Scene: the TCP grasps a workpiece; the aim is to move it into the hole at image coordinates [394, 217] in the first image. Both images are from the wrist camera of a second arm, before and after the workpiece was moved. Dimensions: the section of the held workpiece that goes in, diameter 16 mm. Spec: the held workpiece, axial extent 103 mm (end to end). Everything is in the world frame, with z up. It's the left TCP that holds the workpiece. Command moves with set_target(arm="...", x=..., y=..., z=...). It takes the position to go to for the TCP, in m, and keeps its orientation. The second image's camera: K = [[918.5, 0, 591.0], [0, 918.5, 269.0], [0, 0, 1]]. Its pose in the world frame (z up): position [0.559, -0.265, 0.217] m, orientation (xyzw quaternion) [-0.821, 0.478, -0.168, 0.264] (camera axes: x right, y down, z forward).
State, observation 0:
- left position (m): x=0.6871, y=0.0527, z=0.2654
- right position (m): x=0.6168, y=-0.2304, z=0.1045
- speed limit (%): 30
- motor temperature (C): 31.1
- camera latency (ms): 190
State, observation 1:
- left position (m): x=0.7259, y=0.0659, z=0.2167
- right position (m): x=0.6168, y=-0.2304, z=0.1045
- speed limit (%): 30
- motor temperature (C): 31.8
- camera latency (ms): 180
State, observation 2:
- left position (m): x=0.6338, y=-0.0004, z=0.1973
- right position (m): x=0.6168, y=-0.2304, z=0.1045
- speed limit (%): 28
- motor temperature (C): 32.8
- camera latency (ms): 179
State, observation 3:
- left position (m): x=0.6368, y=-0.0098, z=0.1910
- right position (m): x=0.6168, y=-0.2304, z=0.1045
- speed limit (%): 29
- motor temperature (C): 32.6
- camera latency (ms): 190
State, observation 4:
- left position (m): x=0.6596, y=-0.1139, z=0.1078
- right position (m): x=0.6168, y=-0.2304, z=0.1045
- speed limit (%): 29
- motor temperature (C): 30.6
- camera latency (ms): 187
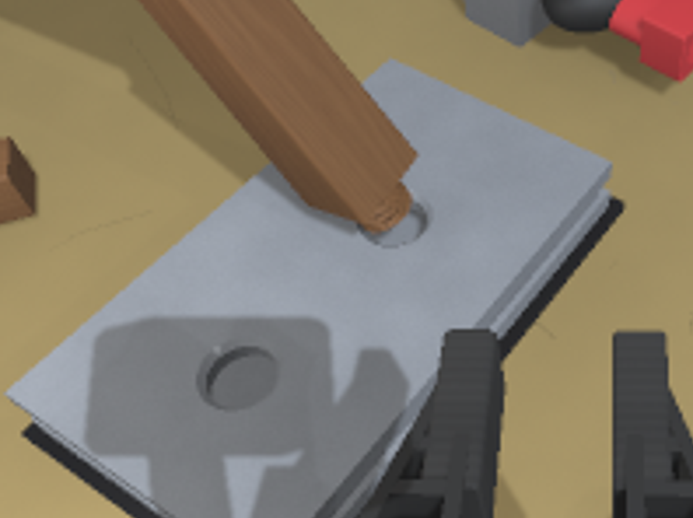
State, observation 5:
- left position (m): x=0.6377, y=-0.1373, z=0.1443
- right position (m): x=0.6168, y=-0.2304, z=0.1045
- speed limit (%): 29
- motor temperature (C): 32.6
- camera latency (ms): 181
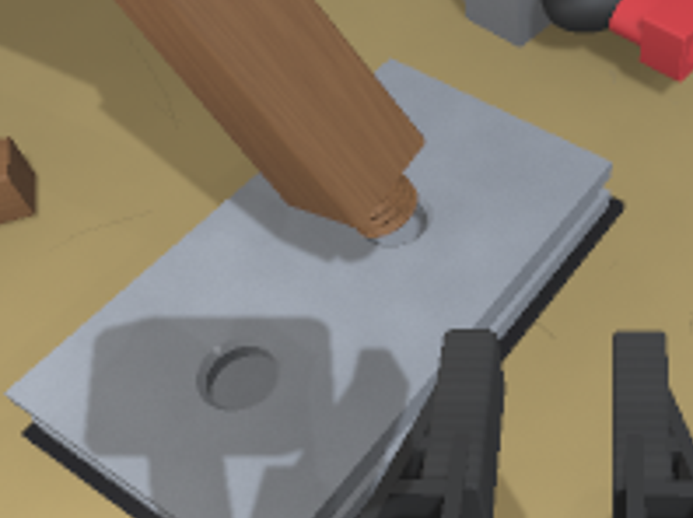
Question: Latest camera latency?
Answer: 181 ms
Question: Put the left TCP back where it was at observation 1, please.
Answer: set_target(arm="left", x=0.7259, y=0.0659, z=0.2167)
